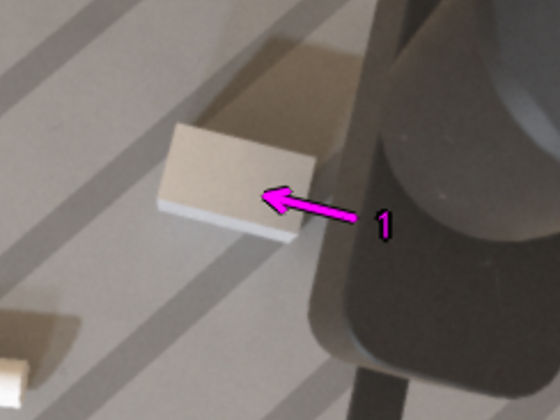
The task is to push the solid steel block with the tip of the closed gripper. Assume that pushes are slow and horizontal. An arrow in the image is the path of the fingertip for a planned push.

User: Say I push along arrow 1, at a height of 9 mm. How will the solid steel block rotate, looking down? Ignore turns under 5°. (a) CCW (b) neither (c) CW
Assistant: b
